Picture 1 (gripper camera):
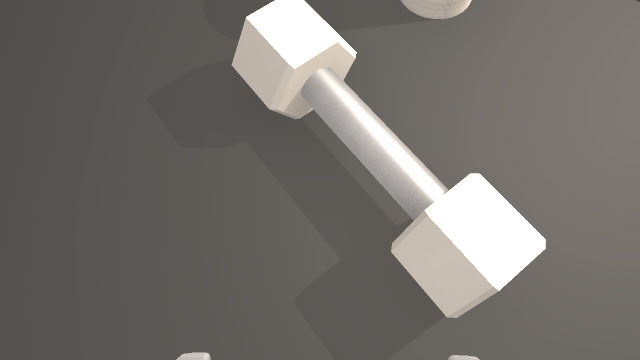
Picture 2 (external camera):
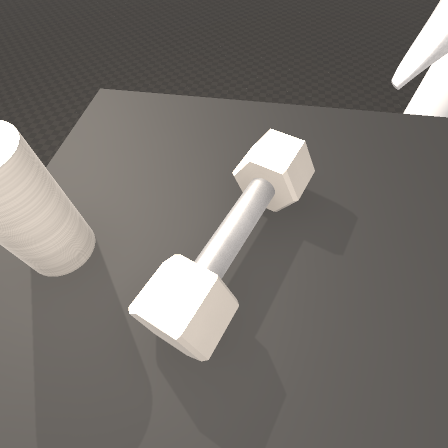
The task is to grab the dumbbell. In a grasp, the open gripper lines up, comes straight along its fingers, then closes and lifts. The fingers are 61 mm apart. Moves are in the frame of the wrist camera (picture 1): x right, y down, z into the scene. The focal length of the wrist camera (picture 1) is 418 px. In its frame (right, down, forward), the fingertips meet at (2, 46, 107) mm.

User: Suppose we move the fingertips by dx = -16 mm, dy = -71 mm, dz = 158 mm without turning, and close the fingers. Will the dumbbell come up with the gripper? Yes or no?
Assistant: No

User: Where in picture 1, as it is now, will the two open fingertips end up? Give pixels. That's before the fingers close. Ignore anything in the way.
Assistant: (249, 140) and (346, 141)
